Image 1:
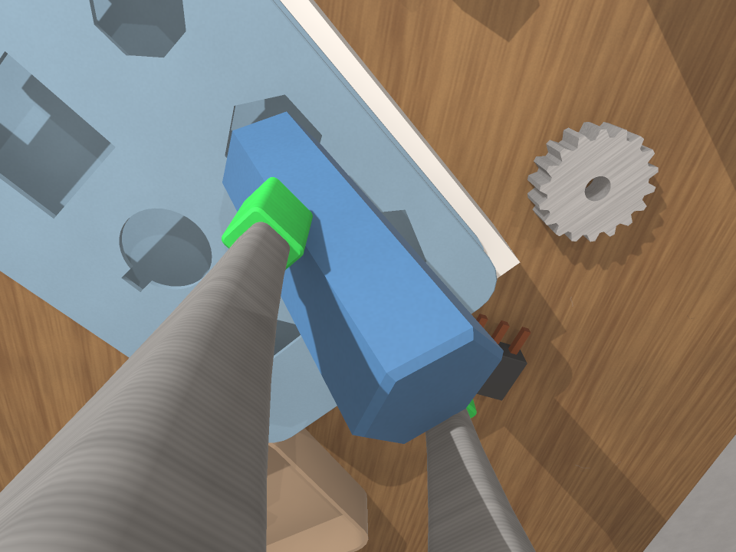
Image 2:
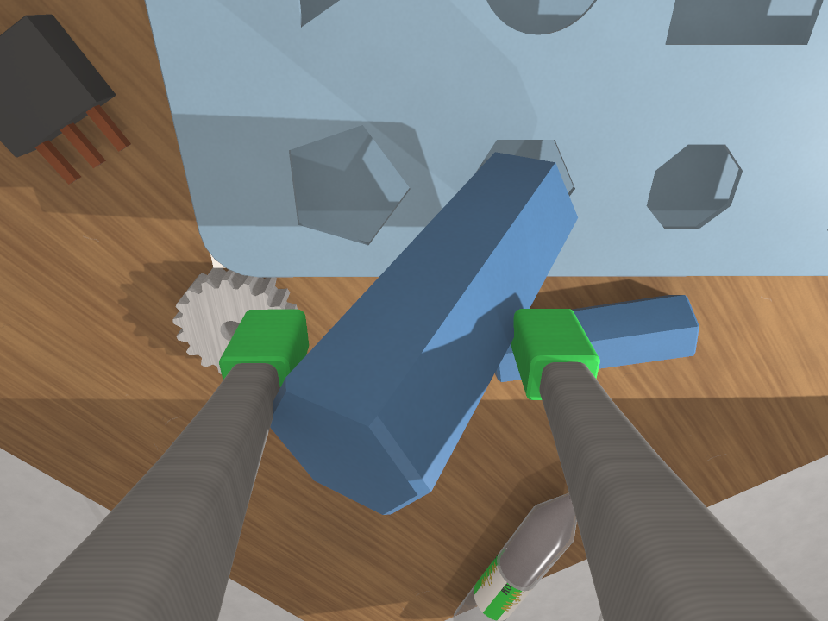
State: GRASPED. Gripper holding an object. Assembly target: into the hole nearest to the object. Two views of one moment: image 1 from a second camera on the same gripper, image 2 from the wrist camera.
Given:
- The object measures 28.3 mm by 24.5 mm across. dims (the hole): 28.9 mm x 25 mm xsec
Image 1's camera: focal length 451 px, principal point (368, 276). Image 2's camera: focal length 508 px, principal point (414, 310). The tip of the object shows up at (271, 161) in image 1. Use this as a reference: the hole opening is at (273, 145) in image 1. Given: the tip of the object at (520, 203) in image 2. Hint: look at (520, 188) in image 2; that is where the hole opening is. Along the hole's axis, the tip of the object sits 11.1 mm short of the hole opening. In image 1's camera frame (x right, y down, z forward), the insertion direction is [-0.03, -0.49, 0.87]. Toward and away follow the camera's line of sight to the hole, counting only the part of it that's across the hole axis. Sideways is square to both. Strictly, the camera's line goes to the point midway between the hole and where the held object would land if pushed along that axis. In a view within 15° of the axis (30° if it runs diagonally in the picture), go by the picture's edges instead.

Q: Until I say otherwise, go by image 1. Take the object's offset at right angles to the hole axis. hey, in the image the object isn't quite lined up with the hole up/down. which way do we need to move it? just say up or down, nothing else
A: up
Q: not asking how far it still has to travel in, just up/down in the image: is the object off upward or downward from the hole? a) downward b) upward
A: a
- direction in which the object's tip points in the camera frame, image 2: [0.47, -0.59, 0.66]
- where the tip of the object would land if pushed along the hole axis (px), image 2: (513, 188)
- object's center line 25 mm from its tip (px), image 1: (306, 211)
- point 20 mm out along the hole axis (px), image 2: (536, 216)
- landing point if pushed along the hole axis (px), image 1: (277, 150)
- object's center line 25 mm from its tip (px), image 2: (482, 257)
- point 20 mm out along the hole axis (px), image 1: (260, 164)
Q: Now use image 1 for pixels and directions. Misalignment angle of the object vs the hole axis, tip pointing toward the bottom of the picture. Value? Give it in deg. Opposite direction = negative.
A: -14
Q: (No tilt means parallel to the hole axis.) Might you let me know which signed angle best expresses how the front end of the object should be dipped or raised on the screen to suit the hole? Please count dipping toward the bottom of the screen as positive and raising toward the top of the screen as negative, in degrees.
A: +14°
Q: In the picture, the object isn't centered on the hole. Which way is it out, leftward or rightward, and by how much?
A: Rightward, 1.2 mm
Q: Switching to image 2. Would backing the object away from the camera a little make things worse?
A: No
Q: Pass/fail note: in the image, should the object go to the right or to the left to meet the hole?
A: To the right
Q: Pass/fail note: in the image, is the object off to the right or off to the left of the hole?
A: Off to the left
